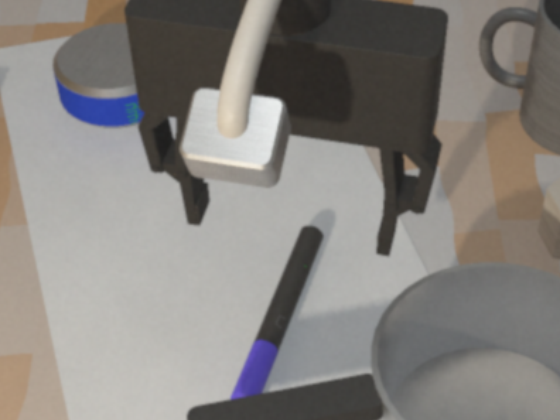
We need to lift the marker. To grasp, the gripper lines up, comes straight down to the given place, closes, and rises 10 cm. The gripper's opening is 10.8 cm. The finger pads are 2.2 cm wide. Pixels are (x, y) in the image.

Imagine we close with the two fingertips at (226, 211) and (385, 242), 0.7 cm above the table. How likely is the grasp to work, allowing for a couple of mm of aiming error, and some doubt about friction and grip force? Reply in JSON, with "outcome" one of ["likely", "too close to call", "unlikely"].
{"outcome": "too close to call"}
